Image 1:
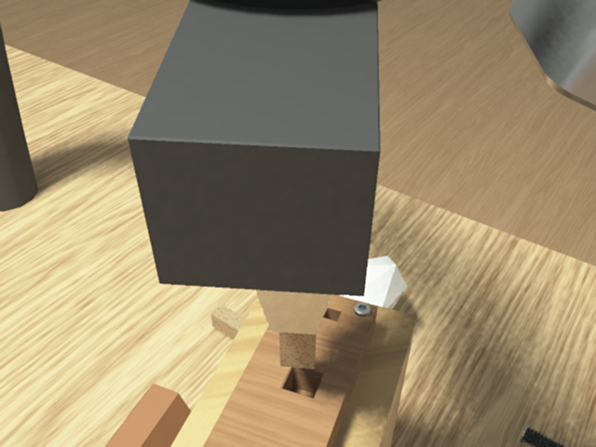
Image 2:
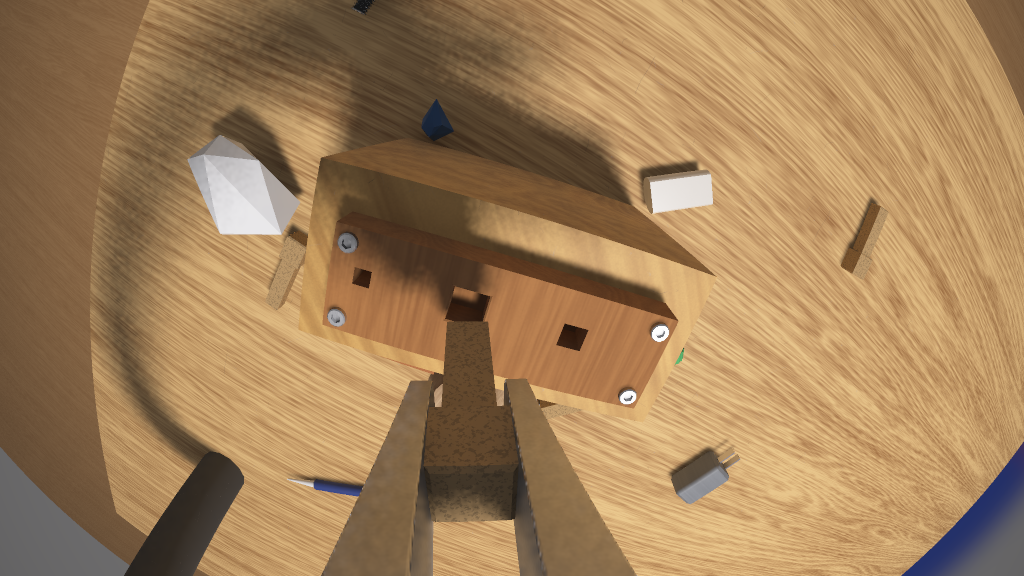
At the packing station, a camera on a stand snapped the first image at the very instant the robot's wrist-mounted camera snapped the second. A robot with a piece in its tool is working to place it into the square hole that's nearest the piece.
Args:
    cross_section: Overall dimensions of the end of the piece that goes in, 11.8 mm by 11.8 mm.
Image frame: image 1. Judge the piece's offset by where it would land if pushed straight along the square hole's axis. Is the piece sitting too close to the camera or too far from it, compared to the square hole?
Too close
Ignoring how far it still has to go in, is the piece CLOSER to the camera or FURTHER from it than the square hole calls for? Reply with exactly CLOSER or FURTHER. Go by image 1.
CLOSER
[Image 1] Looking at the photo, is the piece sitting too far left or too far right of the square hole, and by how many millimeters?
Too far left, 2.3 mm
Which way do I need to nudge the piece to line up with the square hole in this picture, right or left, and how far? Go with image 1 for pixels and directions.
Right, 2.3 mm
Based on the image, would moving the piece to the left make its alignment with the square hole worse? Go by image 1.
Yes
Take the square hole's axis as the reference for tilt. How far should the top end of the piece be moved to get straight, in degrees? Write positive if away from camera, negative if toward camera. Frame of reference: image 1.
+6°
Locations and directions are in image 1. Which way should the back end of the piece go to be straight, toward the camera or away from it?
Away from the camera, by 6°.
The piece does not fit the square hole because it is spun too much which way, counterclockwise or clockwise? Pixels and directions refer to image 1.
counterclockwise
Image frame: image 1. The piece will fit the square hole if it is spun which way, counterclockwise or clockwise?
clockwise
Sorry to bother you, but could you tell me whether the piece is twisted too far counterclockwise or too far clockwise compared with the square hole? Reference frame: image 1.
Counterclockwise
